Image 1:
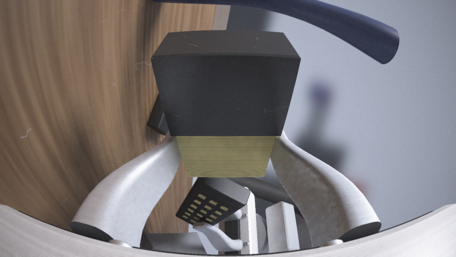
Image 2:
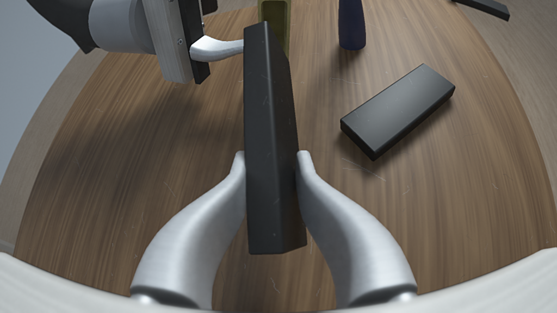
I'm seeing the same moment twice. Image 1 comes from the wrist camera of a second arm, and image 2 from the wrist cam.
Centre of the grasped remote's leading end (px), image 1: [225, 185]
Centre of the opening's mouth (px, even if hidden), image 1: [225, 163]
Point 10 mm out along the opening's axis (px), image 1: [225, 172]
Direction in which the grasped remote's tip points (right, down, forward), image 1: [0.36, -0.60, -0.72]
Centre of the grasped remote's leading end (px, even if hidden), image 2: [268, 46]
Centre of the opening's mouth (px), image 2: [274, 30]
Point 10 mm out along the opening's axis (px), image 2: [274, 37]
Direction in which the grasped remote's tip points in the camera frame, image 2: [-0.07, -0.95, 0.30]
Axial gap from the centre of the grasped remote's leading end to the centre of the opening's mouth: 21 mm
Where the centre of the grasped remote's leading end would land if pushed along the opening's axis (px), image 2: [268, 30]
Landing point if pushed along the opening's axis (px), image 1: [225, 167]

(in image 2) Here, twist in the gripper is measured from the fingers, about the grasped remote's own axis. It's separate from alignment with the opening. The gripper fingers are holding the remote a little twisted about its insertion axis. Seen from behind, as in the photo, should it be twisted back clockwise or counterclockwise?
Clockwise

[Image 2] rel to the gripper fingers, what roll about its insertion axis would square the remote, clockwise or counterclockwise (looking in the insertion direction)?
clockwise

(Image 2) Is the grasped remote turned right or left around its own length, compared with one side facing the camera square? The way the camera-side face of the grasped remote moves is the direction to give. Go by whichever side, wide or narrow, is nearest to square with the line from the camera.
Left

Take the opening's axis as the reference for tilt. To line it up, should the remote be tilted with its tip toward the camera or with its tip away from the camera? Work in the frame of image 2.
Tilt it 21.0° with its tip away from the camera.

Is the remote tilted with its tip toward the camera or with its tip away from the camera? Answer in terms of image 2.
It's tilted 21.0° with its tip toward the camera.

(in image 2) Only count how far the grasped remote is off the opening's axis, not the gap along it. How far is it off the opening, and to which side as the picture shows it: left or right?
3 mm to the left

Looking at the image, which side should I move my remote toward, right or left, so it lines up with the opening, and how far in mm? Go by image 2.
Right, 3 mm

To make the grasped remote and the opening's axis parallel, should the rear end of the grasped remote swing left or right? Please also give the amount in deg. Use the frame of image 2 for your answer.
Left, 3.5°

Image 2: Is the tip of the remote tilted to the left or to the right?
The tip is tilted to the left.

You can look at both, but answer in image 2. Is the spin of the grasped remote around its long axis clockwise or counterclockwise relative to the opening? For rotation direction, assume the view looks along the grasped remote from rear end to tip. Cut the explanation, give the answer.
Counterclockwise

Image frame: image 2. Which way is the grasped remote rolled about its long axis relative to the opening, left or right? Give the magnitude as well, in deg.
Left, 20.9°

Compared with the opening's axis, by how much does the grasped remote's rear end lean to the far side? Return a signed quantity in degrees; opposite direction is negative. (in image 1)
3.6

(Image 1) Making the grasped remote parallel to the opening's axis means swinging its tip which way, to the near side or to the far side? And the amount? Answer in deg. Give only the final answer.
Far side, 3.6°
